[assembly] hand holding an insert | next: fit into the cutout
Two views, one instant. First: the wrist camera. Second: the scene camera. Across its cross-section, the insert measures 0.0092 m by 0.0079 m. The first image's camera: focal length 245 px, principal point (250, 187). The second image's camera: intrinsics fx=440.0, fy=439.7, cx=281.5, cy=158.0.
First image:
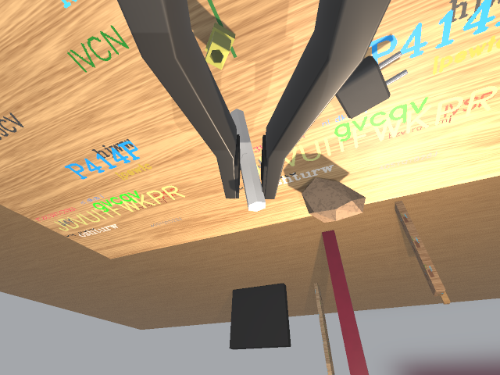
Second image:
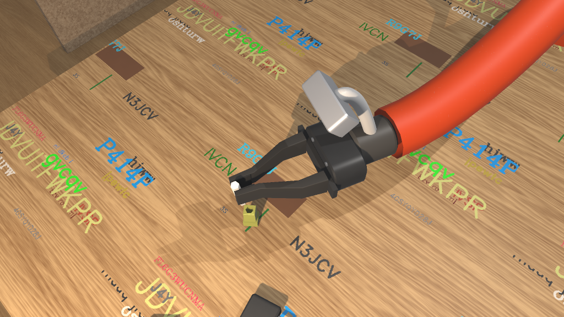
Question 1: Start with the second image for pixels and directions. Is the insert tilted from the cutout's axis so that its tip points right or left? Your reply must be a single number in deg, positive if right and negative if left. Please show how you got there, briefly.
Tip at (242, 202)
50 mm back along its center line: (236, 189)
If it were straight, that would be at (237, 180)
The difference has a component of 2.7 px left
At about 0.95 px/mm, that's 2.7 / 0.95 = 2.8 mm
Its back end leans asin(2.8 / 50) = 3° that way, so its tip points right
Final answer: +3
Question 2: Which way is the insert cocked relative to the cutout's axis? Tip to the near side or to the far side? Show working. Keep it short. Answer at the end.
Tip at (242, 202)
50 mm back along its center line: (236, 189)
If it were straight, that would be at (237, 180)
The difference has a component of 8.0 px to the near side
At about 0.82 px/mm, that's 8.0 / 0.82 = 9.8 mm
Its back end leans asin(9.8 / 50) = 11° that way, so its tip points to the far side
Final answer: far side
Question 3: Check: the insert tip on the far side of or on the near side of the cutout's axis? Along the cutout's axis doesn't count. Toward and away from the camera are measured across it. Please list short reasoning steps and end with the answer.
The second image: tip at (242, 202), cutout at (249, 209)
The first image: tip at (236, 114), cutout at (216, 56)
Let g be the gap along the axis, d the offset away from the second image's camera, and s the offset to the right in the second image
s ≈ -6.3 mm
In the second image it looks 10.3 mm out along the axis: 0.44 g + 0.9 d + 0.01 s = 10.3
In the first image it looks 19.7 mm across the axis (right is positive): -0.99 d - 0.17 s = 19.7
Solving: g = 62.0 mm, d = -18.8 mm
Final answer: near side
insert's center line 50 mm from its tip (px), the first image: (250, 178)
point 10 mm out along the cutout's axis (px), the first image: (215, 62)
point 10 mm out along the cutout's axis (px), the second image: (248, 206)
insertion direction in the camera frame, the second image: [0.03, 0.53, 0.84]
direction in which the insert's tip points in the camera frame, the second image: [0.04, 0.35, 0.94]
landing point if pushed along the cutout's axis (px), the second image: (247, 223)
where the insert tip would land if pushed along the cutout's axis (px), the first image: (240, 69)
